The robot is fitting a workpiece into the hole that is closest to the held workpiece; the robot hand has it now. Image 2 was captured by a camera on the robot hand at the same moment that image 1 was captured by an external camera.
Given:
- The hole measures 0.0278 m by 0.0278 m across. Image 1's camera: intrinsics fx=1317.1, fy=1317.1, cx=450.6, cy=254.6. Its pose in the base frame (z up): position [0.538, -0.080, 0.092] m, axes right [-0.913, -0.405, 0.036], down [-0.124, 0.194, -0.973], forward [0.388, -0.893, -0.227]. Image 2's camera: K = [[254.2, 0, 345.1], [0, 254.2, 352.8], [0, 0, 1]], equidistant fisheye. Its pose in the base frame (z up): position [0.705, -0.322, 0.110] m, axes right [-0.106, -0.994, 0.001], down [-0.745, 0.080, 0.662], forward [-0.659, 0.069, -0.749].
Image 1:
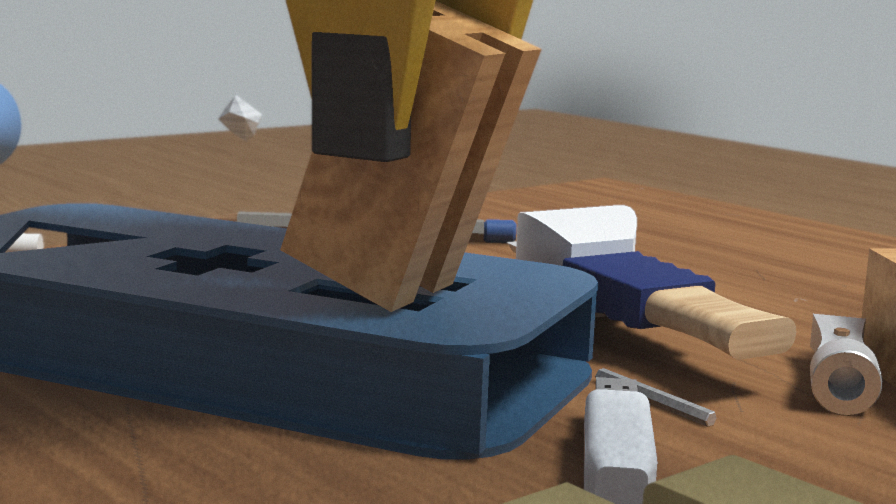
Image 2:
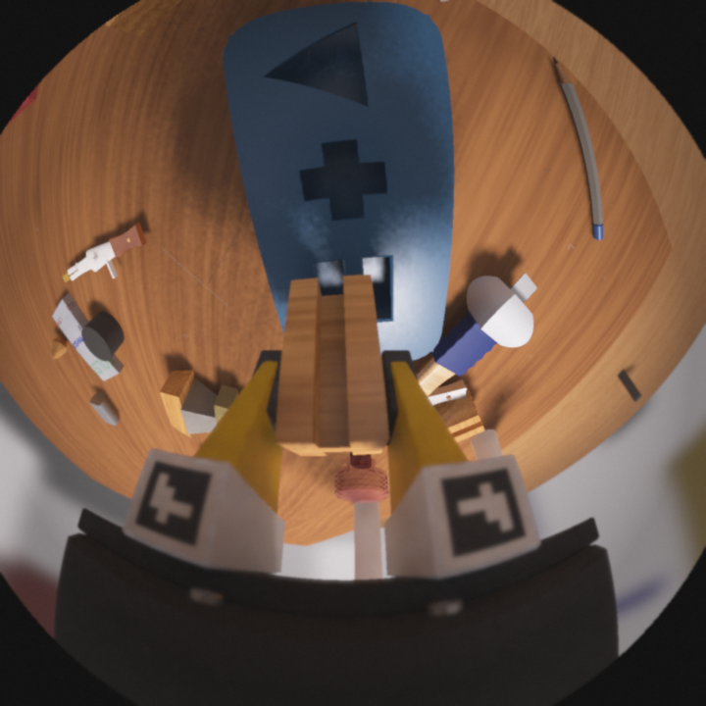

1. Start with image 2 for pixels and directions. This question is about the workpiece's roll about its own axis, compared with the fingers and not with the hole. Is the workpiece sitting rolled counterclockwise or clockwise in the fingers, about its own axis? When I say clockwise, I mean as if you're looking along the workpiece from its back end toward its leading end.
counterclockwise
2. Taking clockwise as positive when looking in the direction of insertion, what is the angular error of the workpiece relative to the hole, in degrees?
2°
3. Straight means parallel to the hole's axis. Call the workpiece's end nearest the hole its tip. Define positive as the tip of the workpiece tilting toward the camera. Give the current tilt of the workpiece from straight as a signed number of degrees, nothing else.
19
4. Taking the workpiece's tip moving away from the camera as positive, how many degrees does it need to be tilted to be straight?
19°
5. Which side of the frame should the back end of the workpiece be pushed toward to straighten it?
Left
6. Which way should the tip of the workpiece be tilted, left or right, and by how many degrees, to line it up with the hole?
Right, 2 degrees
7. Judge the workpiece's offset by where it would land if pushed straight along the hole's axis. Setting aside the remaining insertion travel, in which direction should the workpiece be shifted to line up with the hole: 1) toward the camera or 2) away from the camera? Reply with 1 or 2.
1
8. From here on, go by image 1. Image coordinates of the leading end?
x=368, y=267
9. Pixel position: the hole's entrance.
x=385, y=285
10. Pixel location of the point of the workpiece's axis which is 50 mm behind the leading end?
x=449, y=38
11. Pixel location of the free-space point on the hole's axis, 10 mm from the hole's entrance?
x=386, y=238
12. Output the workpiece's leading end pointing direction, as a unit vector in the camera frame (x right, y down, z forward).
[-0.33, 0.88, 0.35]
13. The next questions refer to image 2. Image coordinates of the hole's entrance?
x=355, y=293
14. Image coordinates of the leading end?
x=334, y=302
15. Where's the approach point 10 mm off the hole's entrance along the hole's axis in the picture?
x=356, y=306
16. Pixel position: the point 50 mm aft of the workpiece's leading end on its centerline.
x=336, y=440
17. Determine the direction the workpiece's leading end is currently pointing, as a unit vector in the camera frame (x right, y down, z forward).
[-0.03, -0.87, 0.49]
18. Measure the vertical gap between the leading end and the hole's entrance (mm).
5.6 mm
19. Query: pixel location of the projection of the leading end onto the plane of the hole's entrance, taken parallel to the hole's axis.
x=334, y=295
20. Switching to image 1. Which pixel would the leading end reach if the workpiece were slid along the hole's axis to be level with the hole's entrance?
x=368, y=293
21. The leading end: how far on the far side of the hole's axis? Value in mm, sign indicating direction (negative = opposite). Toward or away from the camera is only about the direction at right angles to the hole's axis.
-7.5
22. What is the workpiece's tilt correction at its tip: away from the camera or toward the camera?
The tip needs 9° toward the camera.
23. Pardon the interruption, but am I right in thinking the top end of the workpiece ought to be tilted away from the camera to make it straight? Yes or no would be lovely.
Yes
